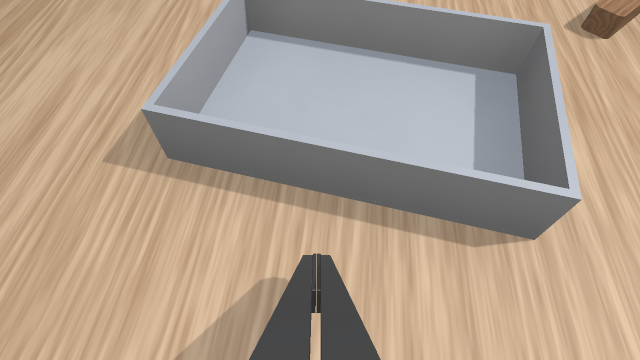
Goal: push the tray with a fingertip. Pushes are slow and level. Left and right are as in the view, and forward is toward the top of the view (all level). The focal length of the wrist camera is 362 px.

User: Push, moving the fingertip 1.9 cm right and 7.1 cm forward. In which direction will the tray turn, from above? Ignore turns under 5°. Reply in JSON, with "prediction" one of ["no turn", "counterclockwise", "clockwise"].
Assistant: {"prediction": "no turn"}

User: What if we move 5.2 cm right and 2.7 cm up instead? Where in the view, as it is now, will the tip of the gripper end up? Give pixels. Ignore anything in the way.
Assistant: (470, 233)

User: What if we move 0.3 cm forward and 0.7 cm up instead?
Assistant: (316, 248)

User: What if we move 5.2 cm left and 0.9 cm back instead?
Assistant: (179, 286)

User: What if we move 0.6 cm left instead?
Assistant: (300, 263)
